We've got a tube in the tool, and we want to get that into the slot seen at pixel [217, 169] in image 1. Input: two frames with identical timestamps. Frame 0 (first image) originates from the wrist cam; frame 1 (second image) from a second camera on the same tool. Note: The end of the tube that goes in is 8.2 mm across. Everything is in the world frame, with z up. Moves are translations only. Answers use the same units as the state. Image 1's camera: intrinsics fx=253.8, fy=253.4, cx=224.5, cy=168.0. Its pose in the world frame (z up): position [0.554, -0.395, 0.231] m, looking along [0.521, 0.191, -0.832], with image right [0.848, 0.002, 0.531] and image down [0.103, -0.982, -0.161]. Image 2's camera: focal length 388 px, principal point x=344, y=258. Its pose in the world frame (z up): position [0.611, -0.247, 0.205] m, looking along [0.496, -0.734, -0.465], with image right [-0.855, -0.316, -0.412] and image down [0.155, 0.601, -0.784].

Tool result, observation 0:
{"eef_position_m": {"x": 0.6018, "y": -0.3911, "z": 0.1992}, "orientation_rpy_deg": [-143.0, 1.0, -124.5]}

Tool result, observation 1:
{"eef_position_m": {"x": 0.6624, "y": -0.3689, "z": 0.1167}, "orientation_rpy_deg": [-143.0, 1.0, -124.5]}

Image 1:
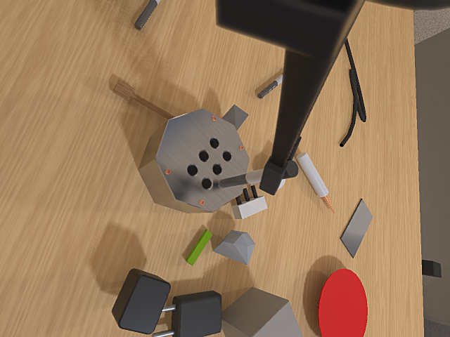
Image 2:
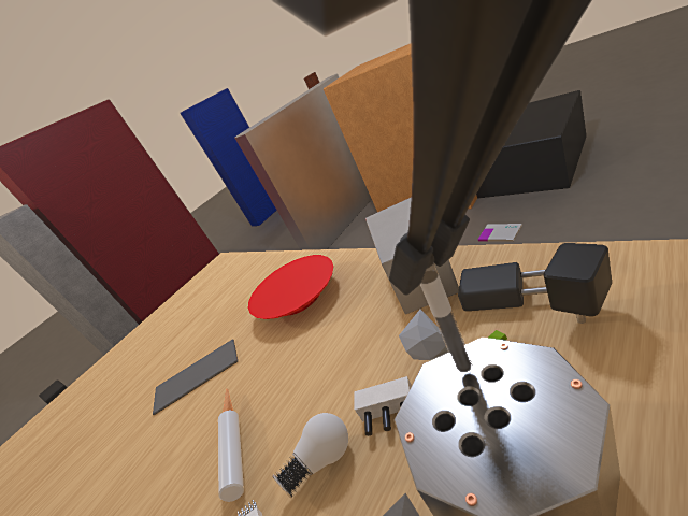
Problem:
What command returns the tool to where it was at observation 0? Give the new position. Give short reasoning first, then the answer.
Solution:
Now at {"x": 0.6624, "y": -0.3689, "z": 0.1167}
Move by {"x": -0.0606, "y": -0.0222, "z": 0.0825}
x: 0.6624 - 0.0606 = 0.6018
y: -0.3689 - 0.0222 = -0.3911
z: 0.1167 + 0.0825 = 0.1992
Answer: {"x": 0.6018, "y": -0.3911, "z": 0.1992}

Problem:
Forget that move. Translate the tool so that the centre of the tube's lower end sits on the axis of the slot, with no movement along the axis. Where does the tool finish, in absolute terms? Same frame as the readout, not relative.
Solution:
{"x": 0.6606, "y": -0.3562, "z": 0.1167}
